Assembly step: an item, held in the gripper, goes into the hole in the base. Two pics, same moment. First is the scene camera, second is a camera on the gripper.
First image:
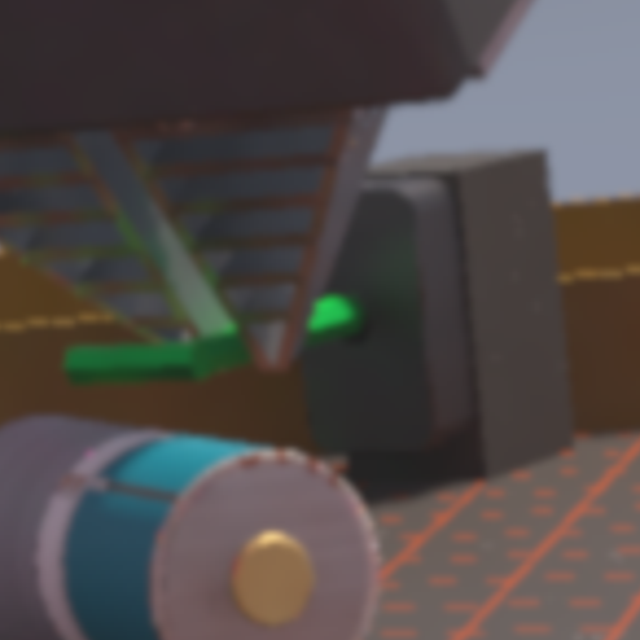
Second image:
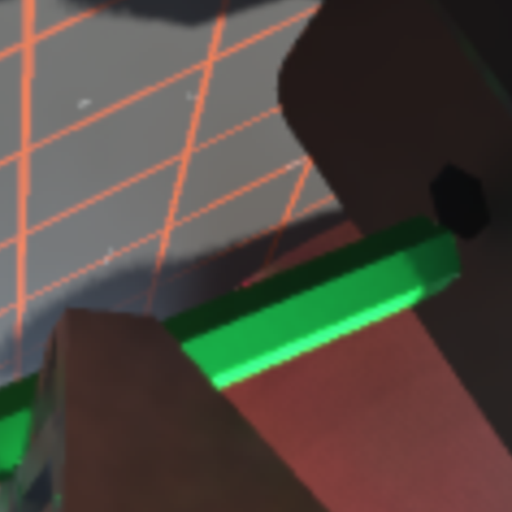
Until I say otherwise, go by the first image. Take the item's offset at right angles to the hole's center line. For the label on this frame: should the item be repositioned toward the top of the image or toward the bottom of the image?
Bottom

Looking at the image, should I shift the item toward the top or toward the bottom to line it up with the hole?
Shift it toward the bottom of the image.

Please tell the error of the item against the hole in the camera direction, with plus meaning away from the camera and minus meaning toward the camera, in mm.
-1.5 mm

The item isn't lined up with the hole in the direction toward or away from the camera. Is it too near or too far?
Too near

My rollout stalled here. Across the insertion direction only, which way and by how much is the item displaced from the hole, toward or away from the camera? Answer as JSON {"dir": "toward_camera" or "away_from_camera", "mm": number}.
{"dir": "toward_camera", "mm": 1.5}
